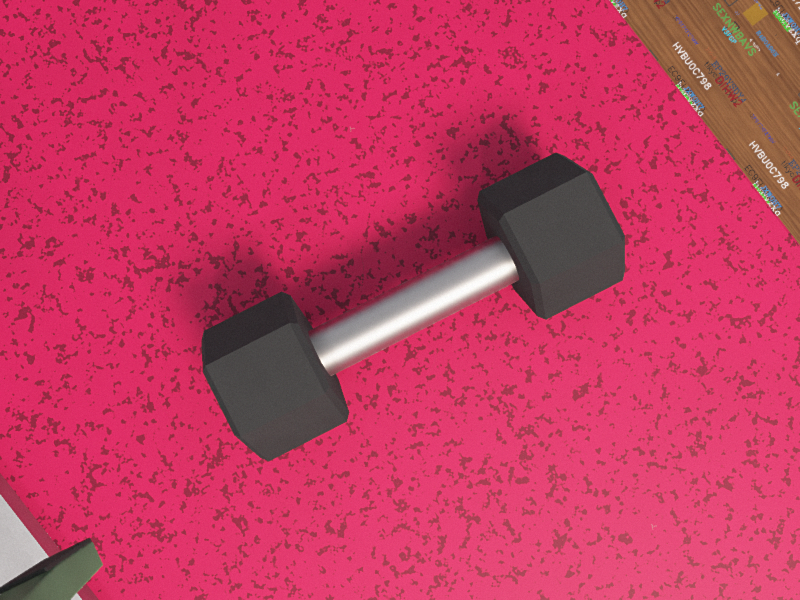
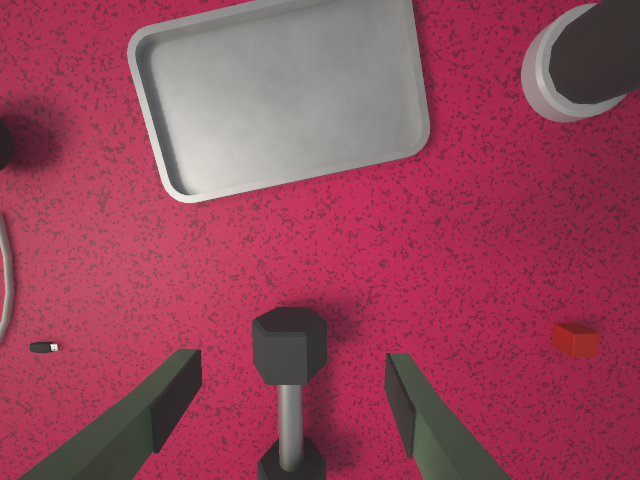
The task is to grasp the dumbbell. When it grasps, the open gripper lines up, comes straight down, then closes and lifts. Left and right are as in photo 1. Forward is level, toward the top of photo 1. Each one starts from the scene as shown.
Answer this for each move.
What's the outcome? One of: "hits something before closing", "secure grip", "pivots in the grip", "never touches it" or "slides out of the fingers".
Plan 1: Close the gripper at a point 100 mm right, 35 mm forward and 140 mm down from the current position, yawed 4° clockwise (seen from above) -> pivots in the grip
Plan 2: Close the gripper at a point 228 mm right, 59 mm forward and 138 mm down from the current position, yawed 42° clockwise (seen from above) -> slides out of the fingers
